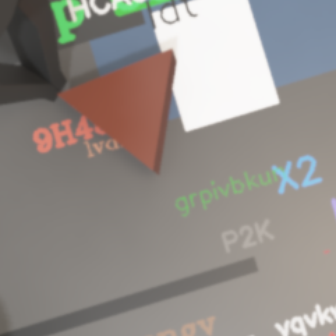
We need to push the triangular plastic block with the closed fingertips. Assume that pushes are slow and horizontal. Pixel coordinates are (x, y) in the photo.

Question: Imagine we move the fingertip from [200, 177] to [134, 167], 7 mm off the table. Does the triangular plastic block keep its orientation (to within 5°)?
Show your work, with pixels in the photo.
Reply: In the photo, it goes mostly left.
The center of mass is at [131, 109].
The push's line passes below the center of mass.
Pushing left, below the center of mass, turns it clockwise.
Answer: No.
